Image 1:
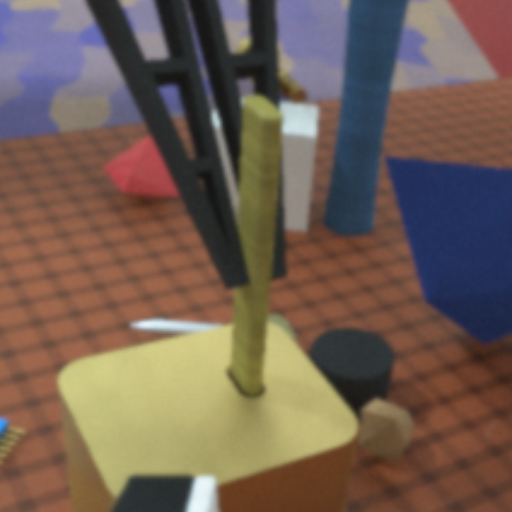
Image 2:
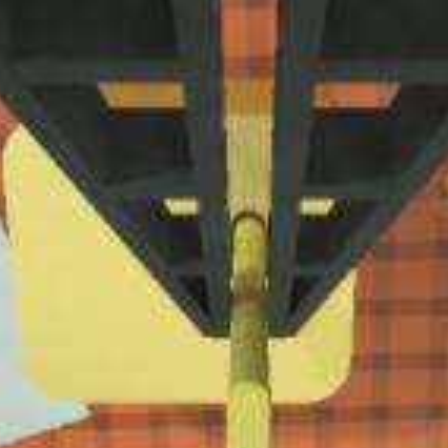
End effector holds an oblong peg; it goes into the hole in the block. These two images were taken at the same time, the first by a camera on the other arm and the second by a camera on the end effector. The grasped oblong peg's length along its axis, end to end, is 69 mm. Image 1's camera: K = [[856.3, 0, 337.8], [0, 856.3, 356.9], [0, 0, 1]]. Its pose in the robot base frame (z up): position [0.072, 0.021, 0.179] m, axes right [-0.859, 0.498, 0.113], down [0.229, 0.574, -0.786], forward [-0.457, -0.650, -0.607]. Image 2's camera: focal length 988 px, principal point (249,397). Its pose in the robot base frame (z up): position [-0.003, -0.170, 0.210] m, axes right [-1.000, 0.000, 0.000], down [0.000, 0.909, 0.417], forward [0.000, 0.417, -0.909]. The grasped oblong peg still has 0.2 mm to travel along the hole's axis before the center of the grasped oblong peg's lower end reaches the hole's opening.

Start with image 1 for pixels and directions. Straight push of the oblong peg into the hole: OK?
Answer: Yes. It's lined up and straight, so slide it straight in.
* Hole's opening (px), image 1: (245,380)
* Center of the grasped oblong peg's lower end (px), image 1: (246,380)
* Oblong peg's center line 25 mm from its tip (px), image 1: (251,295)
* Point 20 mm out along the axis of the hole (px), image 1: (249,312)
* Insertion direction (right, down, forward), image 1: [-0.11, 0.79, 0.61]
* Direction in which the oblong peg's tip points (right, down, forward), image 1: [-0.12, 0.78, 0.61]
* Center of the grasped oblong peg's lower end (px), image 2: (249,251)
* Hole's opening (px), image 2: (249,249)
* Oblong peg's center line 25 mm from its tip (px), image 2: (249,298)
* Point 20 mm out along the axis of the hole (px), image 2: (249,285)
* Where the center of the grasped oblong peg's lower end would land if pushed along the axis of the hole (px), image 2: (249,250)
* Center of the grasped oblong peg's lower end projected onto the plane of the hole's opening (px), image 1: (246,380)
